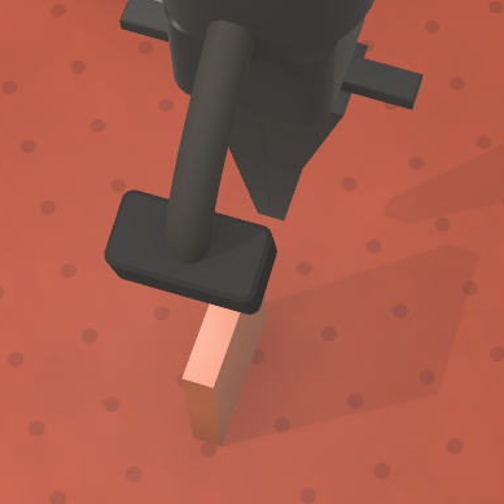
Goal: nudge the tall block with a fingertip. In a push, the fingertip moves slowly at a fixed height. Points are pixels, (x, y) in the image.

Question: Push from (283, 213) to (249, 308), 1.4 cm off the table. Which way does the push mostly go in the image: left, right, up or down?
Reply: down

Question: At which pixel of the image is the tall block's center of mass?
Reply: (226, 346)

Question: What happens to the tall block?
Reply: It slides along with almost no turn.
